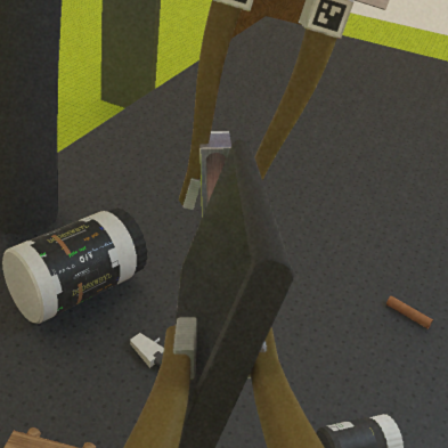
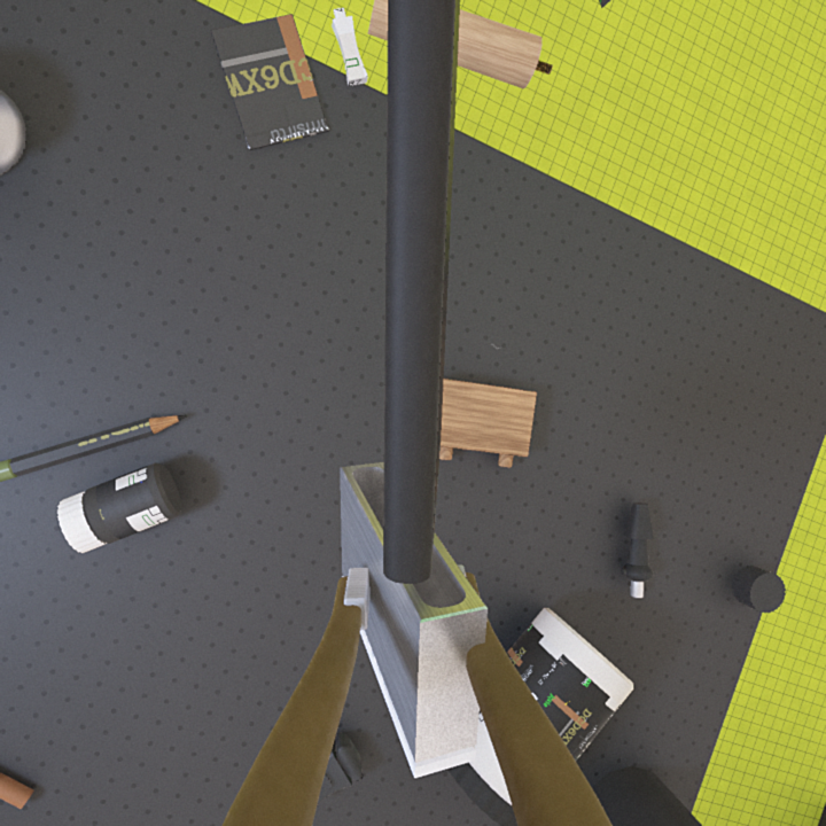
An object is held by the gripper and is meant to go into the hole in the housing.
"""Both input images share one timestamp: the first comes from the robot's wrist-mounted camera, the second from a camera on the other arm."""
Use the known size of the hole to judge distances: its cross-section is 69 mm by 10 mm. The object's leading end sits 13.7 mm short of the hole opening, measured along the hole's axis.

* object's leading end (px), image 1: (215,209)
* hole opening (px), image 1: (217,223)
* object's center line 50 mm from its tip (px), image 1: (216,250)
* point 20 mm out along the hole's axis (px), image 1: (217,237)
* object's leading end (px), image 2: (417,495)
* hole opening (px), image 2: (399,523)
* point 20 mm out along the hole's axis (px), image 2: (400,452)
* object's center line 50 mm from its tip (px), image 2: (424,278)
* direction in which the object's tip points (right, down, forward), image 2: [-0.02, 0.94, 0.35]
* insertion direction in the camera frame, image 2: [-0.02, 0.94, 0.35]
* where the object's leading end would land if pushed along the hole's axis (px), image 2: (416,545)
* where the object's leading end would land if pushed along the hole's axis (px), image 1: (215,200)
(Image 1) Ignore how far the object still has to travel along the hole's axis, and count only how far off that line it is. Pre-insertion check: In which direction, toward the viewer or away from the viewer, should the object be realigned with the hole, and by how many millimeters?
Away from the viewer, 11 mm
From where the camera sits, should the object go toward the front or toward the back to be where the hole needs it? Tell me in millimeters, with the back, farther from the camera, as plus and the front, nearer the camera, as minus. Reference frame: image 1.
+11 mm
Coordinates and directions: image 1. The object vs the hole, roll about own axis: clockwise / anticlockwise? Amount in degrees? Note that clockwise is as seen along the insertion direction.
clockwise, 23.1 degrees
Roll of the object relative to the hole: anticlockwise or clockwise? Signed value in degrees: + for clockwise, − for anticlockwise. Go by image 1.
+23.1
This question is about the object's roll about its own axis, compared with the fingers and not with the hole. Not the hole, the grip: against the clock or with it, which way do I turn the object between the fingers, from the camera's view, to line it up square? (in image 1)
against
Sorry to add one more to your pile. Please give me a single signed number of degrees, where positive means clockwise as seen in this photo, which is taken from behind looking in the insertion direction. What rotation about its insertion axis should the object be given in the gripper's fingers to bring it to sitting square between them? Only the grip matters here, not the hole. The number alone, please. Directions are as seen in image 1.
-23.1
